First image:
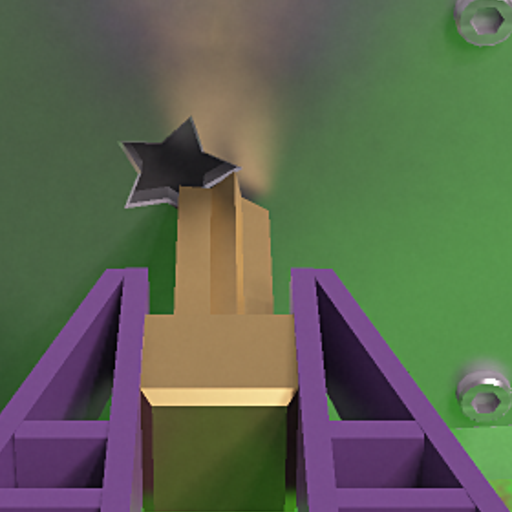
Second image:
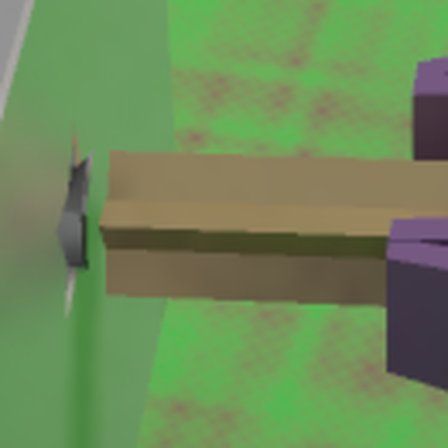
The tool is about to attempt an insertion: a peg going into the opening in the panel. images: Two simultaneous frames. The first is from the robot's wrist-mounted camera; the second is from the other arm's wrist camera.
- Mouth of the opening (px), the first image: (175, 172)
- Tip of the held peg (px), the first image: (219, 210)
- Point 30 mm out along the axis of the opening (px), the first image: (168, 356)
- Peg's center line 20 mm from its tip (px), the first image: (219, 324)
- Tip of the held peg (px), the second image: (112, 222)
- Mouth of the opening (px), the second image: (75, 219)
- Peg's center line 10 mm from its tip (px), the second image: (254, 227)
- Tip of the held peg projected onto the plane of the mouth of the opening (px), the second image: (90, 221)
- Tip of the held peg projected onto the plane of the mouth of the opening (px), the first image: (219, 202)
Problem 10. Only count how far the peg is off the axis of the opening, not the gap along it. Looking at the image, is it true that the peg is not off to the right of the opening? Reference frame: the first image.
No
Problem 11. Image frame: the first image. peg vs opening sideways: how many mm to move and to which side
5 mm, left
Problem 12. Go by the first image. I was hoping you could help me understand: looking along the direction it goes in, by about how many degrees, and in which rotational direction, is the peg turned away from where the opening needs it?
4° clockwise
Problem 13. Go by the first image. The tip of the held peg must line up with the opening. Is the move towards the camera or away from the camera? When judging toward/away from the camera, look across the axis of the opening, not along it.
Towards
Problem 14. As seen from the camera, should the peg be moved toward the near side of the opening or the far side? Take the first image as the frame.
near
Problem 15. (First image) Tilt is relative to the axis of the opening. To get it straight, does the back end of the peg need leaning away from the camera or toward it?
Away from the camera
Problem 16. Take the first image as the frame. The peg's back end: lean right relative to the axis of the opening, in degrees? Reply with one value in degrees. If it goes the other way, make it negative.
0
